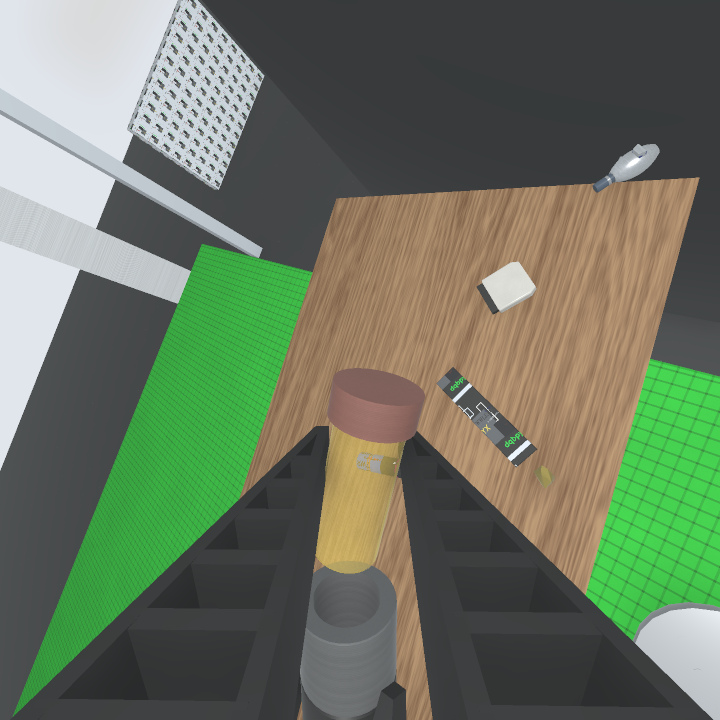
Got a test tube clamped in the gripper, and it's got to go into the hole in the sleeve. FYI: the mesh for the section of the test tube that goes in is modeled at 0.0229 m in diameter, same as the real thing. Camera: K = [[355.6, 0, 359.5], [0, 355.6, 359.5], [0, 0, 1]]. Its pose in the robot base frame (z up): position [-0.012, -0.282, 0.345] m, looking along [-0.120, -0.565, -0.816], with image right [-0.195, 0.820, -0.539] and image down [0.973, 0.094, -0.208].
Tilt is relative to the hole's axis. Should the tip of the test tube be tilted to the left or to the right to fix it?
The tip should be tilted to the right.
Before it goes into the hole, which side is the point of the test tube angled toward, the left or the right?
It's angled toward the left.
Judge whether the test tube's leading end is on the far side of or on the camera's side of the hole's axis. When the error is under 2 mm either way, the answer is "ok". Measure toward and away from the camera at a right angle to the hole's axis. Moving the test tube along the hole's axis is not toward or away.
ok
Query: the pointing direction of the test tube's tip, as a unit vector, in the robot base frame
[0.91, -0.22, -0.34]
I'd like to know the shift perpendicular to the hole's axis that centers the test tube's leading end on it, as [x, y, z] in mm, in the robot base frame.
[0.0, 0.4, 0.0]
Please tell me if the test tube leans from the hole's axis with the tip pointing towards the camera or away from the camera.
away
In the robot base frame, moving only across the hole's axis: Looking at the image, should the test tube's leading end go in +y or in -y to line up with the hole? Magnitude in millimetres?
+y, 0.4 mm
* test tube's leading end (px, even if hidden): [344, 546]
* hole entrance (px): [346, 596]
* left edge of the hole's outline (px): [312, 598]
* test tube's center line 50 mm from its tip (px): [372, 417]
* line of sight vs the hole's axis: 46°
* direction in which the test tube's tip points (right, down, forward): [-0.18, 0.94, 0.29]
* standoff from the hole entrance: 19.7 mm
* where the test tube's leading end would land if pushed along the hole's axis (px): [345, 596]
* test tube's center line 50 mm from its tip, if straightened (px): [341, 407]
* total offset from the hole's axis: 0.4 mm
